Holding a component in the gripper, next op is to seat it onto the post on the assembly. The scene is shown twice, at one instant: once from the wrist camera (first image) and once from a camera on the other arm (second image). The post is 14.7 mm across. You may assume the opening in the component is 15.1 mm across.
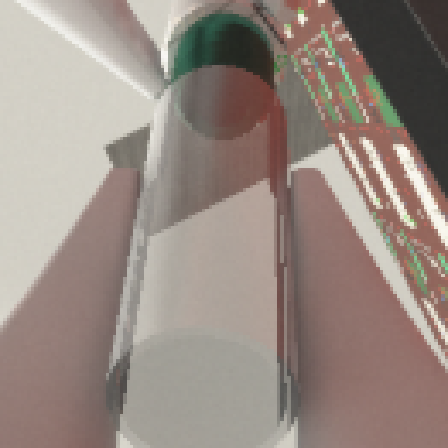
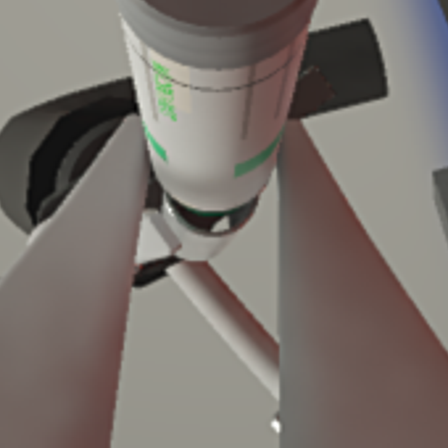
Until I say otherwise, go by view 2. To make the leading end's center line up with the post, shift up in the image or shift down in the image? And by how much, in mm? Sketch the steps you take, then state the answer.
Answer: Leading end at (212, 190), post at (212, 180)
Gap along the axis ≈ 8.2 mm
Pushed straight on, it lands at (212, 180)
Its miss has a component of 0.4 px up in the image
Scale that way ≈ 5.54 px/mm
Offset = 0.4 / 5.54 = 0.1 mm
Answer: 0.1 mm down
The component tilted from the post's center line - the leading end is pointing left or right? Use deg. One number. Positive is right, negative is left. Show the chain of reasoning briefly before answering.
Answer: Leading end at (212, 190)
50 mm back along its center line: (198, 223)
If it were straight, that would be at (211, 238)
The difference has a component of 13.6 px left
At about 4.31 px/mm, that's 13.6 / 4.31 = 3.2 mm
Its rear end leans asin(3.2 / 50) = 4° that way, so its leading end points right
Answer: 4
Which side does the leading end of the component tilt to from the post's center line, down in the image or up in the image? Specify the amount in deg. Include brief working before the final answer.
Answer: Leading end at (212, 190)
50 mm back along its center line: (198, 223)
If it were straight, that would be at (211, 238)
The difference has a component of 14.9 px up in the image
At about 4.13 px/mm, that's 14.9 / 4.13 = 3.6 mm
Its rear end leans asin(3.6 / 50) = 4° that way, so its leading end points down in the image
Answer: 4 degrees down
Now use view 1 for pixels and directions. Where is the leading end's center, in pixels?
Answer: (220, 124)
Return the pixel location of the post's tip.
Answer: (221, 101)
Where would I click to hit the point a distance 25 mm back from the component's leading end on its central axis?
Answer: (213, 227)
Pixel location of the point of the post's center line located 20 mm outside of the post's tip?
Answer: (218, 160)
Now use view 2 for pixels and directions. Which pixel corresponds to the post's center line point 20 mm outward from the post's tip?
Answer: (212, 204)
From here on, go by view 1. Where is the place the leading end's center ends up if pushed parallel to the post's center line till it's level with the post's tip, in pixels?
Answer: (221, 102)
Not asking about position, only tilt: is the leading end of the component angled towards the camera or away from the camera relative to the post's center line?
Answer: Towards
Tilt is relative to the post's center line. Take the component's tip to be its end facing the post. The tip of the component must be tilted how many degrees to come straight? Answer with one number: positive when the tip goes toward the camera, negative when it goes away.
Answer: -6°
